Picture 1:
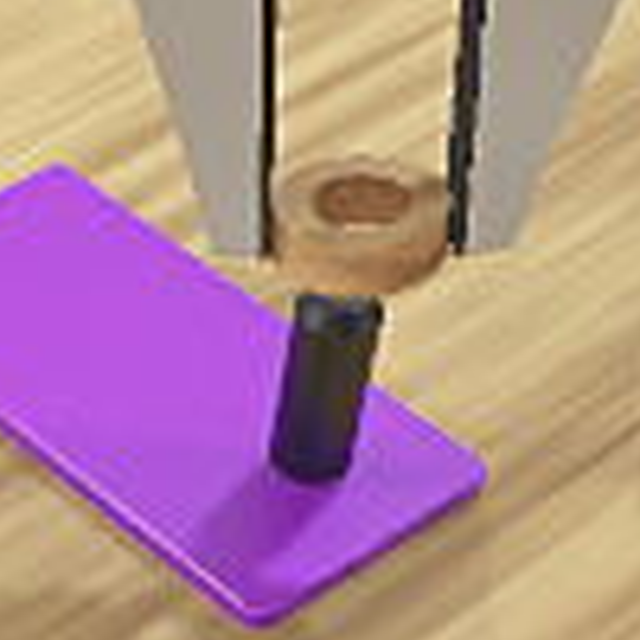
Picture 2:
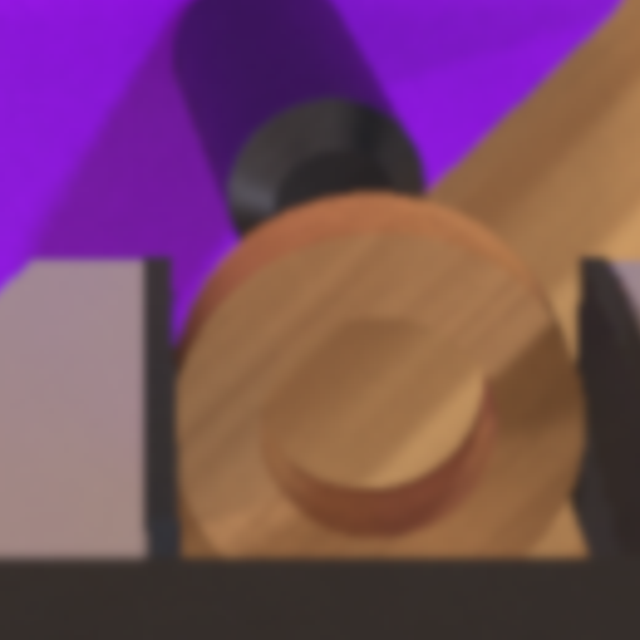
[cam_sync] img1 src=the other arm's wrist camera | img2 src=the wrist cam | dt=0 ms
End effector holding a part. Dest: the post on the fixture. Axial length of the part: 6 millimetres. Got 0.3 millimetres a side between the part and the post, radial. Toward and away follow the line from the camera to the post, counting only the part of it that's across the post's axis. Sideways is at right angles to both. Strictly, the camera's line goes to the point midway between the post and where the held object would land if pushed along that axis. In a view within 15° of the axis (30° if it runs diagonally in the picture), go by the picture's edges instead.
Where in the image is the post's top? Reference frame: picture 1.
(342, 295)
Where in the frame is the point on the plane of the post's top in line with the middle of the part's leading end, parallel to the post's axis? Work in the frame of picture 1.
(343, 323)
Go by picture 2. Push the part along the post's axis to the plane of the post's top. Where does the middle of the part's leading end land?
(332, 299)
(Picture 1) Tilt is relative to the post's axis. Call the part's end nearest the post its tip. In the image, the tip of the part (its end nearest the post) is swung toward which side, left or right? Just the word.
right
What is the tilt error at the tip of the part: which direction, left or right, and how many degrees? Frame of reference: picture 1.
Right, 7°
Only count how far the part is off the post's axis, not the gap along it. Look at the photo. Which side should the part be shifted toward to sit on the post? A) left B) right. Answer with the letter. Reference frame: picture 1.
A
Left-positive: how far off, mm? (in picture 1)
-1 mm
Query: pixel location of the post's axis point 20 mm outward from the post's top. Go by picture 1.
(372, 147)
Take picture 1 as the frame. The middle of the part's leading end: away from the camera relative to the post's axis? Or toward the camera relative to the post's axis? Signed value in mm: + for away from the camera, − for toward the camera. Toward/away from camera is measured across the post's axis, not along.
-5
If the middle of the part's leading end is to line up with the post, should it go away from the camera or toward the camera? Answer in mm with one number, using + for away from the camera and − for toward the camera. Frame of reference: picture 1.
+5
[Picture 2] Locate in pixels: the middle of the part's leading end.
(368, 381)
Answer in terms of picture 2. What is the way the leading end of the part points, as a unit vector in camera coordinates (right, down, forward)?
[0.00, -0.28, 0.96]
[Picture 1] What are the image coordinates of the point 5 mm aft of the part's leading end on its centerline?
(360, 211)
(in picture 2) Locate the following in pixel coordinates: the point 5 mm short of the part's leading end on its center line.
(376, 419)
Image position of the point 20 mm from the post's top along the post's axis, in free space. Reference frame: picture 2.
(413, 373)
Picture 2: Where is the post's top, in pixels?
(334, 208)
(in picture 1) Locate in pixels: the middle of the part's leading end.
(358, 251)
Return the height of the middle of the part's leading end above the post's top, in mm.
10 mm
